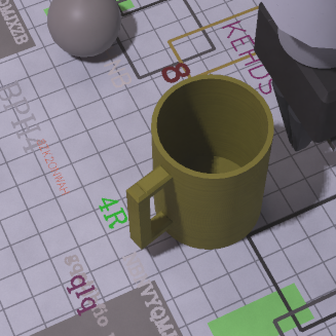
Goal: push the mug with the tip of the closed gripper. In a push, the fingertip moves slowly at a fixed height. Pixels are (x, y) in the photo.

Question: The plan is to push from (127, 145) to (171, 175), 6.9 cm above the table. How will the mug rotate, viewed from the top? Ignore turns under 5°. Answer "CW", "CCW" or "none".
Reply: CCW

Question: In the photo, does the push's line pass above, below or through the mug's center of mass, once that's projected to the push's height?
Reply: Below it

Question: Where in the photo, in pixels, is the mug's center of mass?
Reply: (202, 175)
